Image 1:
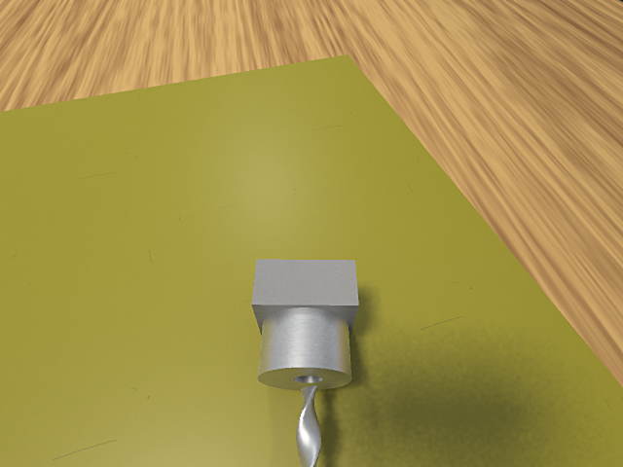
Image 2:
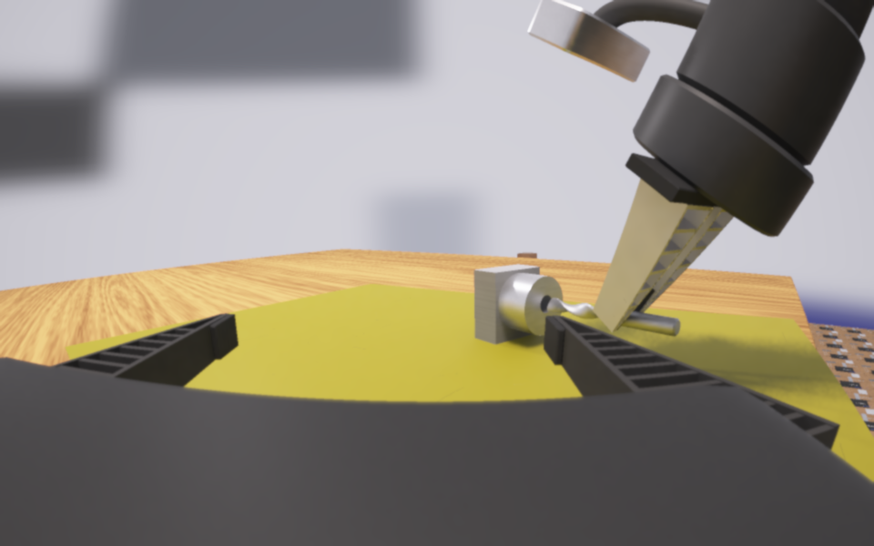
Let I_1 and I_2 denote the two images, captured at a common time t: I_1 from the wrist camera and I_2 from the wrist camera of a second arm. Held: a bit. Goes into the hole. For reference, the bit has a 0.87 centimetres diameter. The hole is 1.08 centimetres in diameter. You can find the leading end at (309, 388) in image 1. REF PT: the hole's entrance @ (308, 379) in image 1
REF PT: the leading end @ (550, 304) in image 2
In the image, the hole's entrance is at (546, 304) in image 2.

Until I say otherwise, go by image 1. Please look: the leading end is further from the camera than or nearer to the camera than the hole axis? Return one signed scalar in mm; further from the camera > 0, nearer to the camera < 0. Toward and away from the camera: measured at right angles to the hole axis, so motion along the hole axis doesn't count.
0
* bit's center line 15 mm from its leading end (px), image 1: (308, 434)
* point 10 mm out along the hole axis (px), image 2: (559, 306)
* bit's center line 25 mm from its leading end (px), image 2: (585, 310)
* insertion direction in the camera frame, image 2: [-0.57, -0.09, 0.82]
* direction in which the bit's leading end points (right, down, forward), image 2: [-0.57, -0.09, 0.82]
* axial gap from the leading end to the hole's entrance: 3 mm
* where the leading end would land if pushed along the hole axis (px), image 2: (546, 303)
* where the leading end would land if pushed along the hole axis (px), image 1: (309, 379)
